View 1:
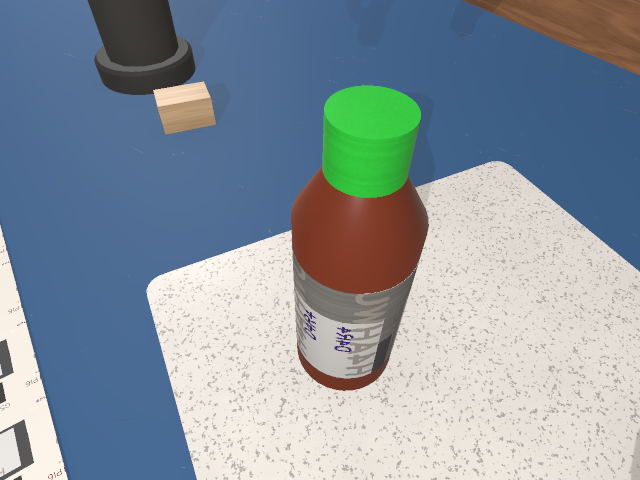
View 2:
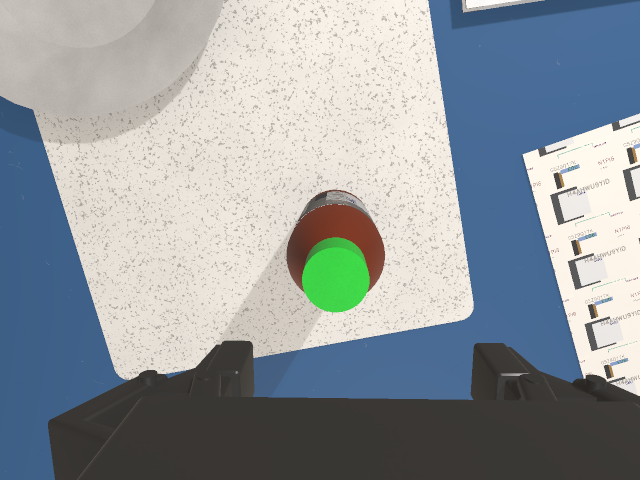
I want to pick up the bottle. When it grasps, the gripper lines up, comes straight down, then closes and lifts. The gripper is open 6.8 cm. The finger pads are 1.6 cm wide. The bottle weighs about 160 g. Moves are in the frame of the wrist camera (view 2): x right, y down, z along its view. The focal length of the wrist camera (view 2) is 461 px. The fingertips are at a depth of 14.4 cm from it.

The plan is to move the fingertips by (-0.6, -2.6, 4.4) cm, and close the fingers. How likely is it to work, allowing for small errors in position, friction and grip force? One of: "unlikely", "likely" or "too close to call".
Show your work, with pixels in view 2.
Open fingertips: (253, 275) and (420, 276)
Their height above the table: 14.5 cm
Way in: clear.
Between the pads: nothing. They close 0.3 cm short of it.
Answer: unlikely
